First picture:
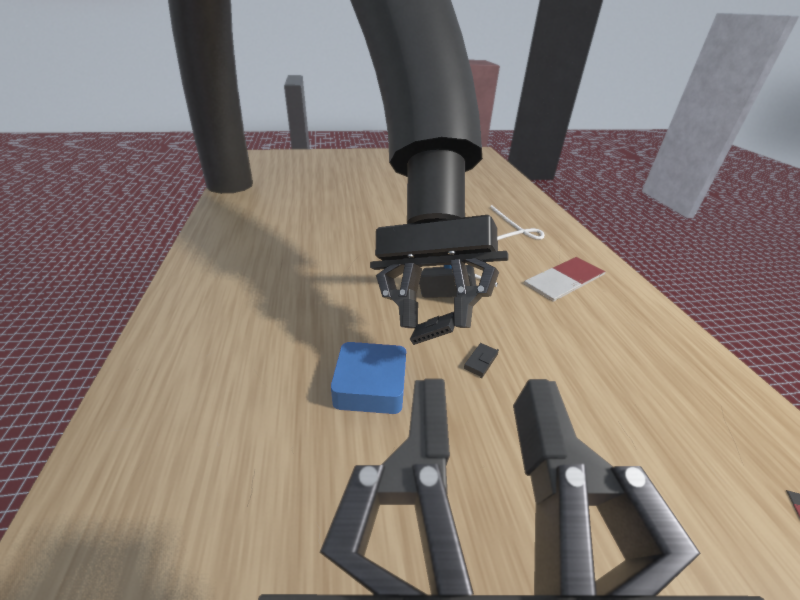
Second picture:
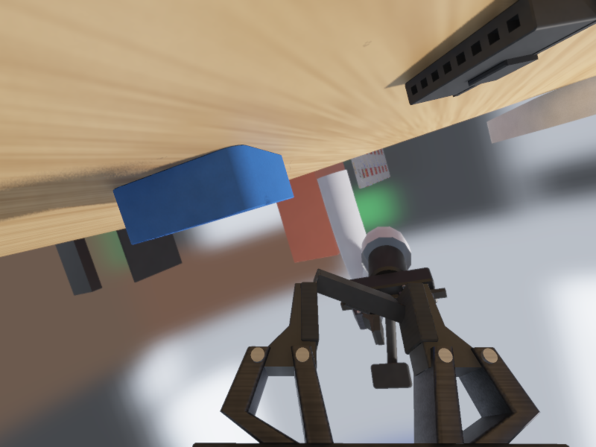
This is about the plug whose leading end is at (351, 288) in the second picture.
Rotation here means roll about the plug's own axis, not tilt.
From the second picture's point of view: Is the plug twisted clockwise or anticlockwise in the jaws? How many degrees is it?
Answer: Clockwise, 20°

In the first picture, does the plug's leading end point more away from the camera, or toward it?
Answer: Toward
